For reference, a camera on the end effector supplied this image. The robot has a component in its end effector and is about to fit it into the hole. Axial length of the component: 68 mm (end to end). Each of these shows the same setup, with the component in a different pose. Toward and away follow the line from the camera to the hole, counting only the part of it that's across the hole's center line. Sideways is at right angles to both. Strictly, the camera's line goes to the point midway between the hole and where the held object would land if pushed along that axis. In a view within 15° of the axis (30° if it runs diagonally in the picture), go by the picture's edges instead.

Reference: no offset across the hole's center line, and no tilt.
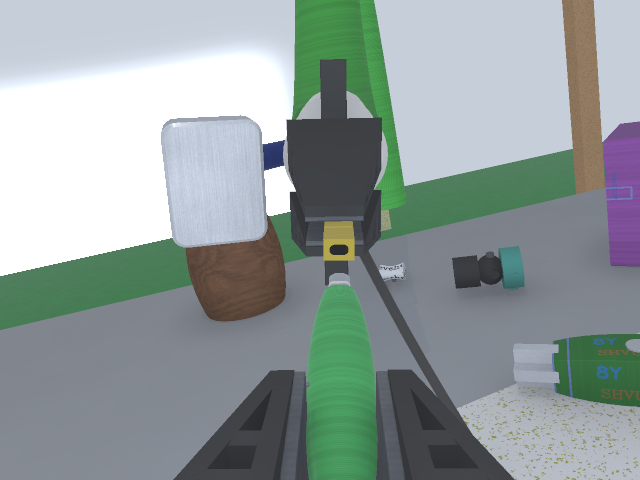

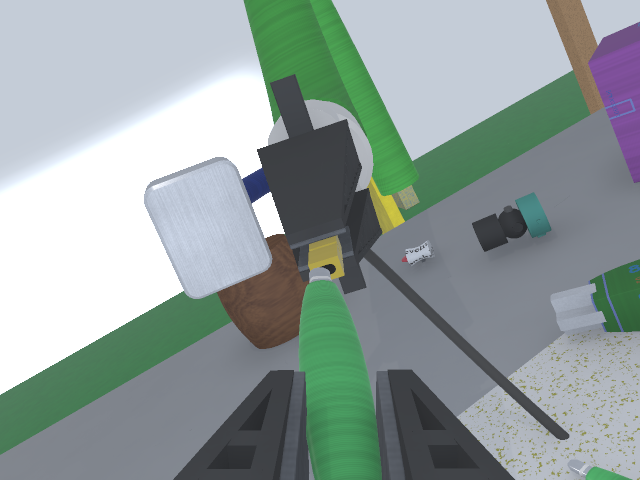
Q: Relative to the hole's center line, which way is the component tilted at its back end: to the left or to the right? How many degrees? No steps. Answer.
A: 3° right

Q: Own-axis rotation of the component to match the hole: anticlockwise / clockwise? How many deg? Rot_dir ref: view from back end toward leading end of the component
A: 17° anticlockwise

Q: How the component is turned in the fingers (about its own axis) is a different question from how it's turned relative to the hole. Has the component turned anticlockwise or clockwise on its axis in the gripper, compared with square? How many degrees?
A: 0°

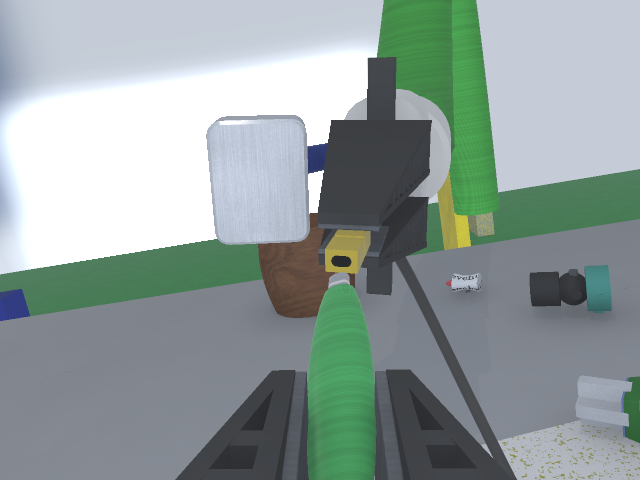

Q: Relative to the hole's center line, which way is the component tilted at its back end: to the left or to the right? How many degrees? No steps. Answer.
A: 10° right

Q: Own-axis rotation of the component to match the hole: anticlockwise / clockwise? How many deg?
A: 16° clockwise

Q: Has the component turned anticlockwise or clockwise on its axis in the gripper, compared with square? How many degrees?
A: 16° anticlockwise

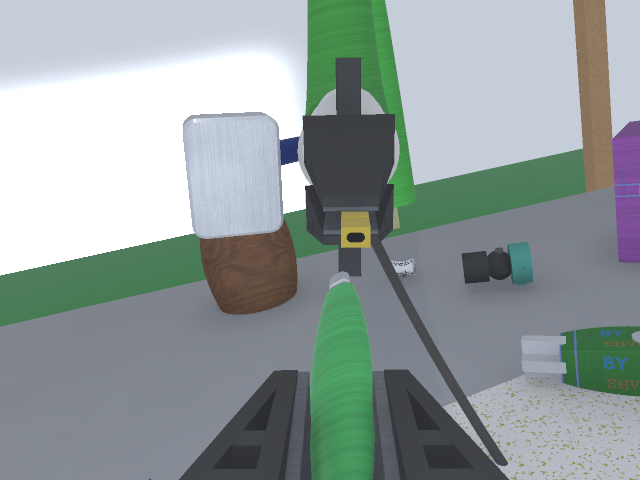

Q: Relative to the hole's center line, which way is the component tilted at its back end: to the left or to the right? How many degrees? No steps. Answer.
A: 1° right

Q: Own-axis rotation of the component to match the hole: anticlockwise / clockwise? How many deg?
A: 29° clockwise

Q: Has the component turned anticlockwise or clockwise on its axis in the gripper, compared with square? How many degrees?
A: 29° anticlockwise

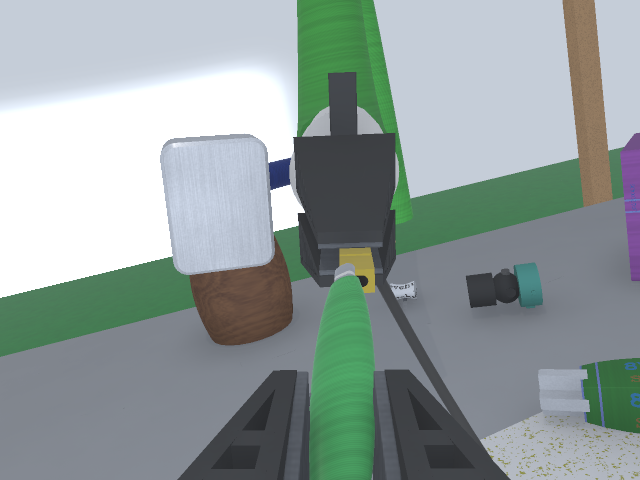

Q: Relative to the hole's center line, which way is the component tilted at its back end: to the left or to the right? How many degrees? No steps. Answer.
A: 2° left

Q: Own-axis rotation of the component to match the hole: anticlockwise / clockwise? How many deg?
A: 25° clockwise

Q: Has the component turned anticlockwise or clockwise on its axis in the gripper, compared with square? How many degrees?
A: 26° anticlockwise

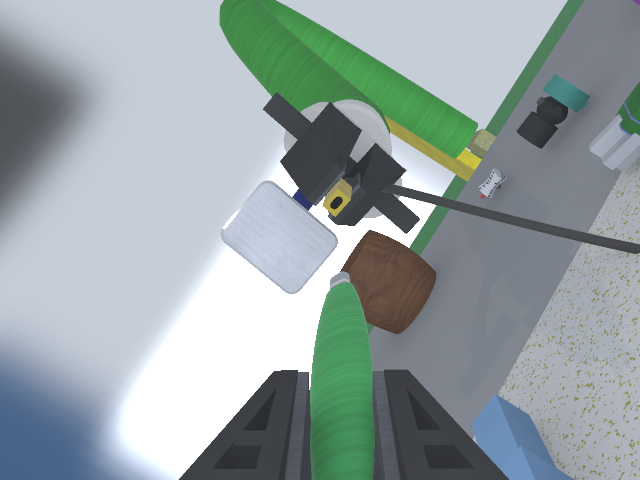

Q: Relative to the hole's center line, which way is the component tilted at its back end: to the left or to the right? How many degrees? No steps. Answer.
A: 3° right

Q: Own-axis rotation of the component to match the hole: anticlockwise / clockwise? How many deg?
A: 19° anticlockwise

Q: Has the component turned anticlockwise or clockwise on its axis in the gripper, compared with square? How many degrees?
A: 29° anticlockwise

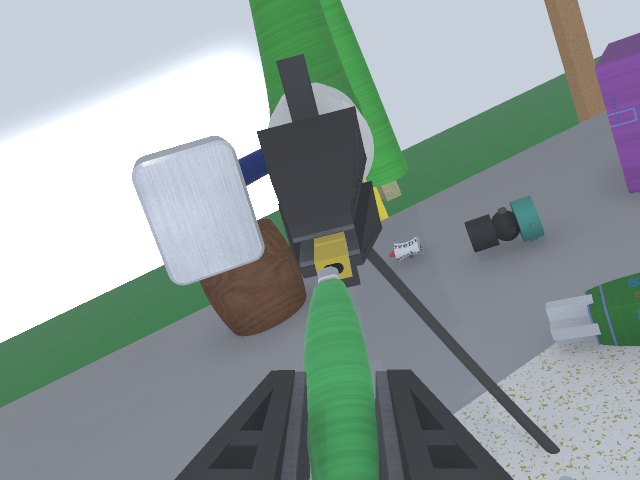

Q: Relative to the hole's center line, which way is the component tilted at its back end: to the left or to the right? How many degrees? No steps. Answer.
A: 0°

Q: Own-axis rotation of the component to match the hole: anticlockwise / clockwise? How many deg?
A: 0°

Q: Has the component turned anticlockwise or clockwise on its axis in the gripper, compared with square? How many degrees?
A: 13° anticlockwise

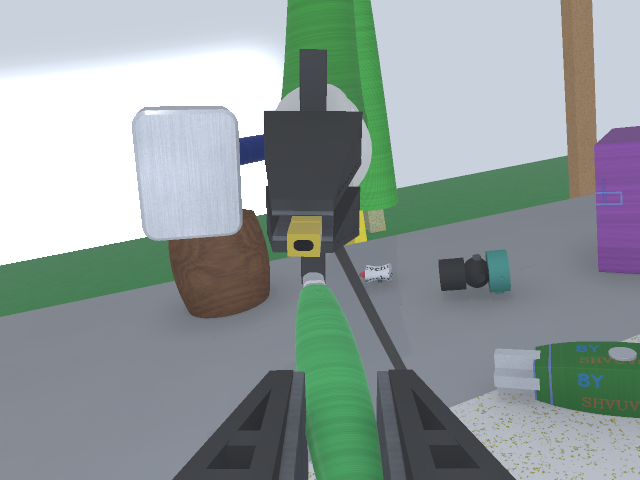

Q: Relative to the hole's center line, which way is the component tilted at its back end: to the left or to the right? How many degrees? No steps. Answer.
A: 7° right

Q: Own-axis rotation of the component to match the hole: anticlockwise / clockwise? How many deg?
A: 2° clockwise

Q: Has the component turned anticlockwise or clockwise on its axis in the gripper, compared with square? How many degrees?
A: 0°
